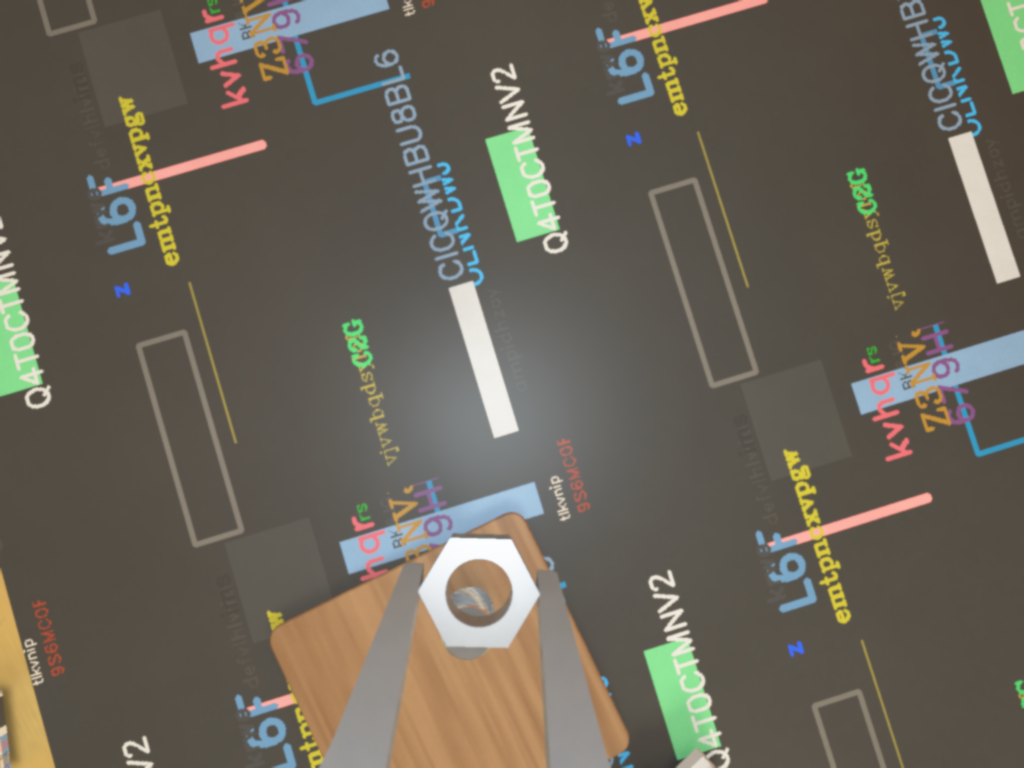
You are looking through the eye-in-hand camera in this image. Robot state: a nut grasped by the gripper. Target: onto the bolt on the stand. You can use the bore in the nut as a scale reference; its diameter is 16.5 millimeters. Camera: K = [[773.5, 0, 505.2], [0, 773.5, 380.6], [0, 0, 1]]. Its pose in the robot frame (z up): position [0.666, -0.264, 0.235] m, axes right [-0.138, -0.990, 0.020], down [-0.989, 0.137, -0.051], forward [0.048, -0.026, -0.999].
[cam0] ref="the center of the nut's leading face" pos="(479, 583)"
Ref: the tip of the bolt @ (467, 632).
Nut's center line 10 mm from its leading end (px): (479, 590)
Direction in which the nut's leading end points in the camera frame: [-0.02, 0.10, 1.00]
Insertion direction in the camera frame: [-0.02, 0.05, 1.00]
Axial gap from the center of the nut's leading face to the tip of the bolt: 17.4 mm
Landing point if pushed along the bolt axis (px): (480, 570)
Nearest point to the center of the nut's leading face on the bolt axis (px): (465, 651)

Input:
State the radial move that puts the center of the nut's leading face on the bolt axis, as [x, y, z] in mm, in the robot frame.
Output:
[-16.6, 5.9, 0.0]

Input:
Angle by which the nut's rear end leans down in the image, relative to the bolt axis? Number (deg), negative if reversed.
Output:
-3

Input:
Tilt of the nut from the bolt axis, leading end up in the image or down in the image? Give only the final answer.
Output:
Down

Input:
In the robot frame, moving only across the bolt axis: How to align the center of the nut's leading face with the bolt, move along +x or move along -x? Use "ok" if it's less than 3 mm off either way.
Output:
-x

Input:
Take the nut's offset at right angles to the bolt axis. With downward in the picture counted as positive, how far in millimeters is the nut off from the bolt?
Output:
-17.3 mm

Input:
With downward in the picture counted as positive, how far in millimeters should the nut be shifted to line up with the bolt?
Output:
+17.3 mm

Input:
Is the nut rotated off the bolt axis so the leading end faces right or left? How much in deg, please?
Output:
0°

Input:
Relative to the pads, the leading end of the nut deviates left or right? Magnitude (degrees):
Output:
0°
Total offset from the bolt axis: 17.7 mm
